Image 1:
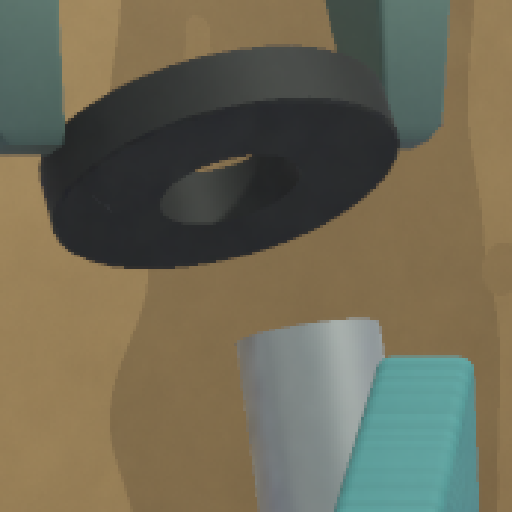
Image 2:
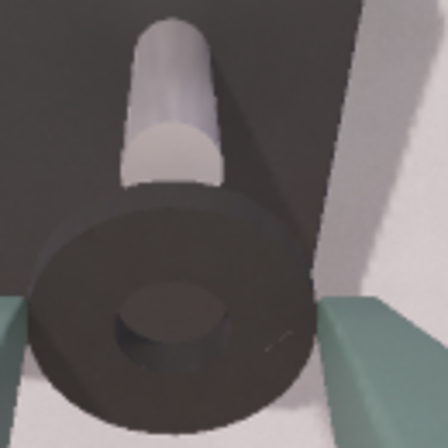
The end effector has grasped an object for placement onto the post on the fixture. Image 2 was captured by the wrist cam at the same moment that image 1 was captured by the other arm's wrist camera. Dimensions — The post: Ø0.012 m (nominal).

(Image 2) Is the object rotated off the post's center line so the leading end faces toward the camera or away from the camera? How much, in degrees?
Toward, 15°

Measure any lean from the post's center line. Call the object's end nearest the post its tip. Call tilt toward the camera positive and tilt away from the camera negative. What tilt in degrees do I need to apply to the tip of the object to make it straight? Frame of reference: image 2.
-15°

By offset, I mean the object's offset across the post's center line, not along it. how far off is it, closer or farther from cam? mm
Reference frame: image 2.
farther, 9.9 mm

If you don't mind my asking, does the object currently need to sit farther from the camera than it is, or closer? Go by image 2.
closer
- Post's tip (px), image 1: [308, 333]
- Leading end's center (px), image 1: [230, 190]
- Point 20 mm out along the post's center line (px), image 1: [275, 104]
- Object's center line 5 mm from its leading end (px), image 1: [216, 141]
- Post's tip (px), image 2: [172, 172]
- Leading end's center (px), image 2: [171, 298]
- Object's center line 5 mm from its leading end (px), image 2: [172, 326]
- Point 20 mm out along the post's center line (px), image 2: [172, 229]
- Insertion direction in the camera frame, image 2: [0.00, -0.39, 0.92]
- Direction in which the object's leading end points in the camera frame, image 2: [-0.01, -0.61, 0.79]
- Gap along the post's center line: 14.9 mm
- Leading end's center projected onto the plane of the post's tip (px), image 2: [172, 251]
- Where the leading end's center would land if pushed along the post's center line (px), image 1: [253, 355]

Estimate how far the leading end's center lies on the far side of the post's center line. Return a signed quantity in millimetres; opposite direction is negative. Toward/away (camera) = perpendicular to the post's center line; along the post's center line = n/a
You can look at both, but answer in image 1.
8.6

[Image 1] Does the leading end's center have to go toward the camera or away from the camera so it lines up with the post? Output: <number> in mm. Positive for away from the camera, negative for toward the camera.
-8.6
